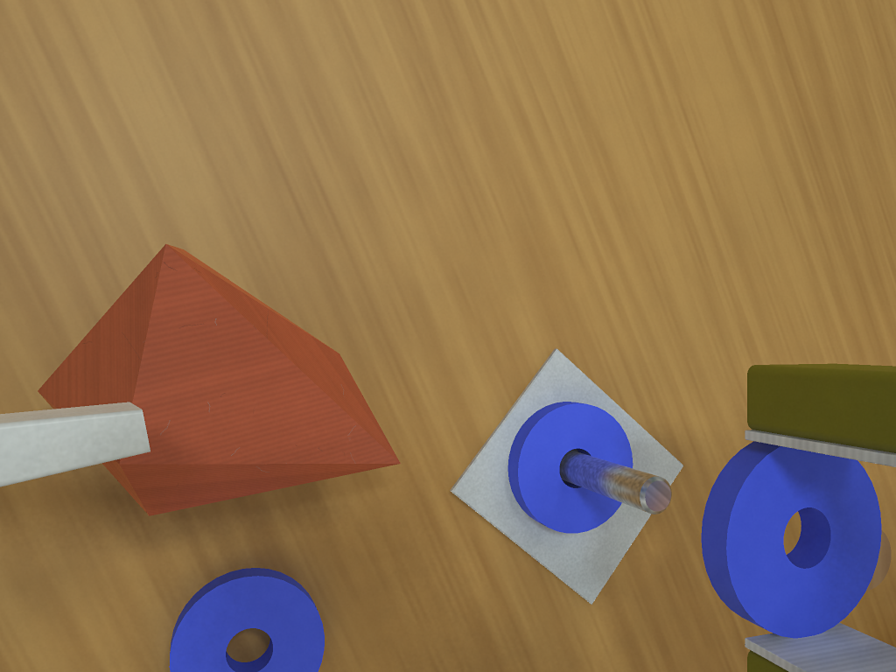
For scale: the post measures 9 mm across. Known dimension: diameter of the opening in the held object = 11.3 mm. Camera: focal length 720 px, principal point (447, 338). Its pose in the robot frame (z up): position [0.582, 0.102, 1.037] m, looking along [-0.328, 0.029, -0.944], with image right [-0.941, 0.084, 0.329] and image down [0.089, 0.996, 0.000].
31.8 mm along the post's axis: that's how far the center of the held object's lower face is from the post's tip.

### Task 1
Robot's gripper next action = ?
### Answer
Shift the held object 1.6 mm down in the image and 4.8 mm towards the camera. Then push it straight on.
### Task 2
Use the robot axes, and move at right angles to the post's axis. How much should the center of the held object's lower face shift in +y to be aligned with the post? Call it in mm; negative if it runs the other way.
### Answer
-0.6
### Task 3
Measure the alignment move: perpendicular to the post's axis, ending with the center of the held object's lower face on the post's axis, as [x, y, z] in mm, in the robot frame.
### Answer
[5.0, -0.6, 0.0]
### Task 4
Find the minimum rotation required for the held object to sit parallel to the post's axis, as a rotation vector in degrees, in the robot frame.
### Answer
[0, 0, 0]
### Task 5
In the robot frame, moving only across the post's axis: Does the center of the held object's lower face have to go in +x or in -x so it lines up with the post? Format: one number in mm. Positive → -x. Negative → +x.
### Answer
-5.0
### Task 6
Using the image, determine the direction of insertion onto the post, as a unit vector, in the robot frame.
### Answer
[0.00, 0.00, -1.00]
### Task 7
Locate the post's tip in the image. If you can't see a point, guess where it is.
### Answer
(658, 496)
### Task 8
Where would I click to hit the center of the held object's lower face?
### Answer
(778, 528)
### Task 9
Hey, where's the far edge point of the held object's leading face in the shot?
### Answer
(846, 551)
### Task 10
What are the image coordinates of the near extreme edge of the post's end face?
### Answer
(645, 491)
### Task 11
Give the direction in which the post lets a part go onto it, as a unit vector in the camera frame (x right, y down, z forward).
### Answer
[-0.33, 0.00, 0.94]
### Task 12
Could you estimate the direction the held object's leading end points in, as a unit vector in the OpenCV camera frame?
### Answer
[-0.33, 0.00, 0.94]
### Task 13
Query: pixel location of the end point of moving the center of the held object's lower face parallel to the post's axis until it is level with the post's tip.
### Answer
(676, 495)
